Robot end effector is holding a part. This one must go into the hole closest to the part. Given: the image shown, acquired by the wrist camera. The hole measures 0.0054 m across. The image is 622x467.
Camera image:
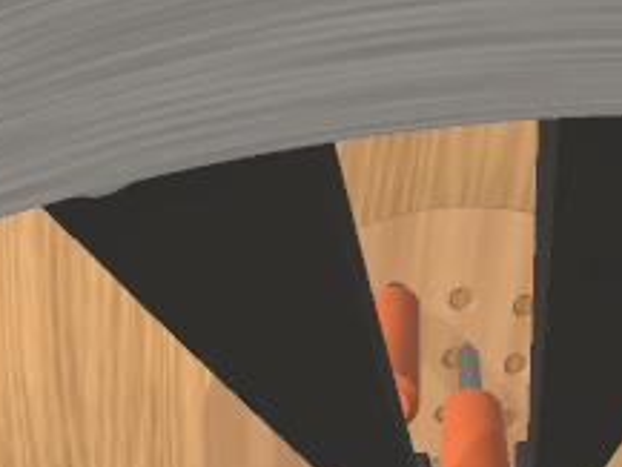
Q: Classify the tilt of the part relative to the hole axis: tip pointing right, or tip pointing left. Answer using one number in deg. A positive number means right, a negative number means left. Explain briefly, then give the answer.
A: Tip at (467, 342)
50 mm back along its center line: (474, 456)
If it were straight, that would be at (481, 442)
The difference has a component of 7.9 px left
At about 5.54 px/mm, that's 7.9 / 5.54 = 1.4 mm
Its tail end leans asin(1.4 / 50) = 2° that way, so its tip points right
Final answer: 2

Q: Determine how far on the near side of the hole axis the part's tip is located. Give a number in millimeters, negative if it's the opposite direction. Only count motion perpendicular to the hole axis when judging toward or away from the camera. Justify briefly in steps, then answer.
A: Tip at (467, 342), hole at (462, 300)
Gap along the axis ≈ 22.9 mm
Pushed straight in, it lands at (463, 311)
Its miss has a component of 10.8 px to the far side
Scale that way ≈ 3.6 px/mm
Offset = 10.8 / 3.6 = 3.0 mm
Final answer: -3.0

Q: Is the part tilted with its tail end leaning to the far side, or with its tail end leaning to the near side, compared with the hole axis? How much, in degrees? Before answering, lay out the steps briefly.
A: Tip at (467, 342)
50 mm back along its center line: (474, 456)
If it were straight, that would be at (481, 442)
The difference has a component of 12.7 px to the far side
At about 4.83 px/mm, that's 12.7 / 4.83 = 2.6 mm
Its tail end leans asin(2.6 / 50) = 3° that way, so its tip points to the near side
Final answer: 3° to the far side
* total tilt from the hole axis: 3°
